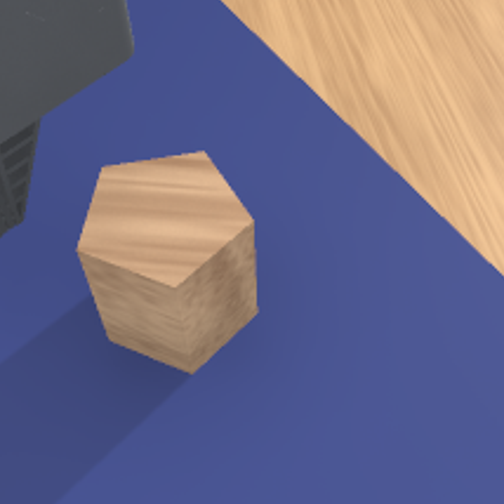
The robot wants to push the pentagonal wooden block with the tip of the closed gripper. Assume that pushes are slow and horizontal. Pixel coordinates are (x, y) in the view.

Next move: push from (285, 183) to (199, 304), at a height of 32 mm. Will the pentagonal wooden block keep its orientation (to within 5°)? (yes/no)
no
